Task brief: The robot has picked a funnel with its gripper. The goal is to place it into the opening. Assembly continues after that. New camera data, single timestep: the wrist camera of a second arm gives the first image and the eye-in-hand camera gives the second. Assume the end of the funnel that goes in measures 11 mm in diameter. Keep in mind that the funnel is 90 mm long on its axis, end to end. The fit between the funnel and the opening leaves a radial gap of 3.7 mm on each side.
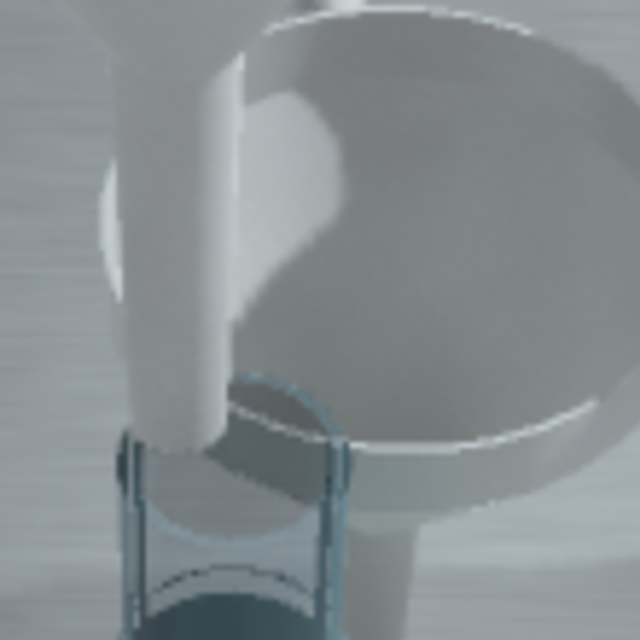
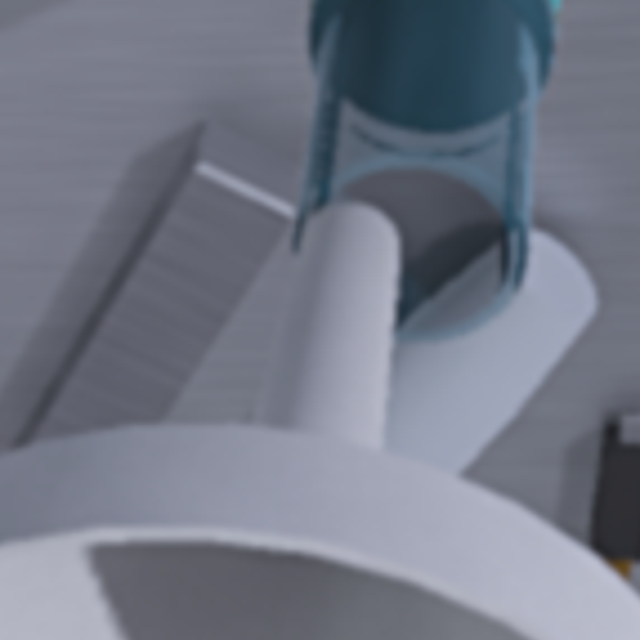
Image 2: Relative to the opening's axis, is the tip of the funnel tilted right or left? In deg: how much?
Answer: right, 1°
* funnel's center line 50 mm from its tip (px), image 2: (291, 578)
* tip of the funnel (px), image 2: (350, 247)
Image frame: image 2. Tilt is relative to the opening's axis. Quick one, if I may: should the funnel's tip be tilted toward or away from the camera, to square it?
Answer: Toward
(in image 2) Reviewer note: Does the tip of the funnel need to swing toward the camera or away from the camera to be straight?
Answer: The tip needs to swing 8° toward the camera.
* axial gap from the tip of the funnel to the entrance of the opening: 2.4 mm
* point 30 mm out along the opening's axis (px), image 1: (237, 228)
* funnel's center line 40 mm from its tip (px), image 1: (175, 48)
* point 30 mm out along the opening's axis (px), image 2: (389, 473)
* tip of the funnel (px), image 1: (178, 420)
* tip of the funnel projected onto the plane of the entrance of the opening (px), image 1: (178, 437)
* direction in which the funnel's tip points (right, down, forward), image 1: [0.02, 0.64, 0.77]
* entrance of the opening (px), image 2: (411, 252)
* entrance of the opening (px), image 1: (234, 459)
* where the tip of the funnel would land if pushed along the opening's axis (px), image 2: (352, 231)
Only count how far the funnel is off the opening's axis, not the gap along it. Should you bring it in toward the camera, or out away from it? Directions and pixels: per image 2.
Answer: Out away from it
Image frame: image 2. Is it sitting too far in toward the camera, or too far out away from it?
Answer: Too far in toward the camera
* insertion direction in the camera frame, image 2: [0.06, -0.74, 0.67]
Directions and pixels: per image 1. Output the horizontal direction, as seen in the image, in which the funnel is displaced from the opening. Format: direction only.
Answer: left
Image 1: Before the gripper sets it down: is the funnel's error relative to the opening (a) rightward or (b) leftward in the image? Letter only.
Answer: b
